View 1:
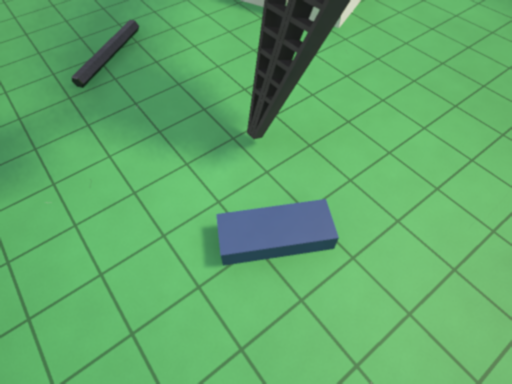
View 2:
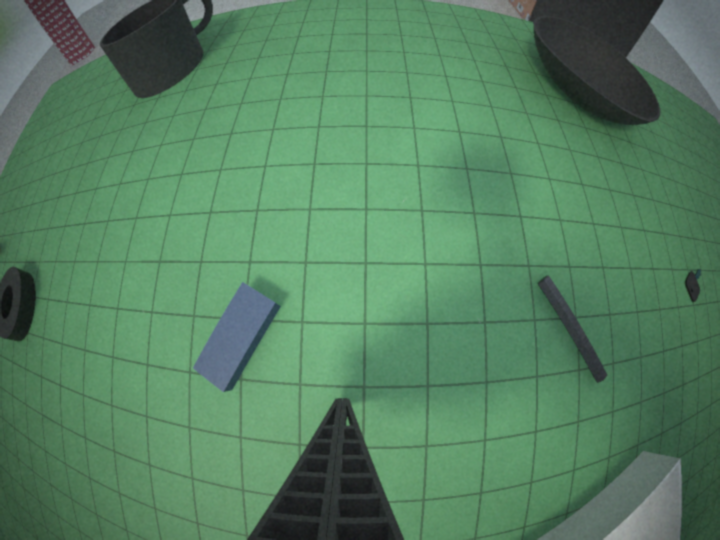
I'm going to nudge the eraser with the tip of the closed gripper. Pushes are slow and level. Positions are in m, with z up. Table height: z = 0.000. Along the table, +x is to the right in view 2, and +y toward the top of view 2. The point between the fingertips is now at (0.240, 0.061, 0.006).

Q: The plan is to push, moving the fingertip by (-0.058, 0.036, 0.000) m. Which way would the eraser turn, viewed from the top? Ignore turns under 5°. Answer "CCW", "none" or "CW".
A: CCW
